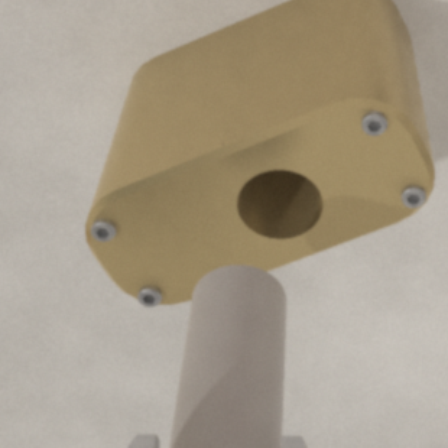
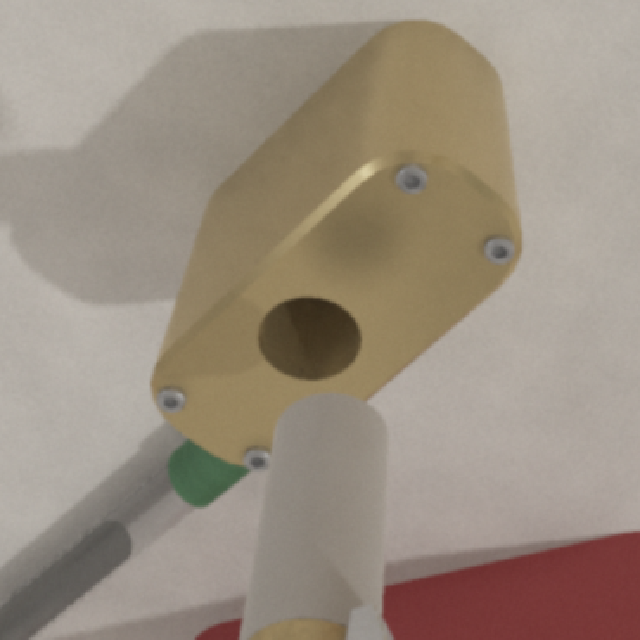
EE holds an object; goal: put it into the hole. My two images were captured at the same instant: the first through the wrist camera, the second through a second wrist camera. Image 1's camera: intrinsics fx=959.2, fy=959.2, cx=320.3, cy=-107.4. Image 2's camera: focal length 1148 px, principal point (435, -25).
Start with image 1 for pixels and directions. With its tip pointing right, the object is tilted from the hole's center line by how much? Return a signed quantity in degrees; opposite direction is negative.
0

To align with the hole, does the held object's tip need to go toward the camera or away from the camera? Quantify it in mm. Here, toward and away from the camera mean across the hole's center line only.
0.7 mm toward

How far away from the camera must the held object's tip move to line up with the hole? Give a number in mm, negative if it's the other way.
-0.7

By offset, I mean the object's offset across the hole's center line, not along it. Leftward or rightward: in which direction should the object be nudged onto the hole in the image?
Rightward

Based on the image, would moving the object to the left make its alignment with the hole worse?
Yes
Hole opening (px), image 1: (280, 205)
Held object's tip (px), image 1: (239, 299)
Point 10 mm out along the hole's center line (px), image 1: (277, 246)
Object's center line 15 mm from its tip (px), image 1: (231, 384)
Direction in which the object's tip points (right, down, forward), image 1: [-0.01, -0.37, 0.93]
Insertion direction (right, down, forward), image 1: [-0.01, -0.37, 0.93]
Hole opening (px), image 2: (309, 339)
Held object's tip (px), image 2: (332, 436)
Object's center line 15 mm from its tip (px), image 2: (321, 535)
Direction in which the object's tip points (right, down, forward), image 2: [-0.01, -0.37, 0.93]
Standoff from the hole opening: 20.8 mm
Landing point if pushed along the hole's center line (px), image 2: (343, 326)
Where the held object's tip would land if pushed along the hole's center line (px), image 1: (248, 206)

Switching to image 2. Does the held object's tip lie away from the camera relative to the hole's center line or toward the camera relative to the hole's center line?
Toward
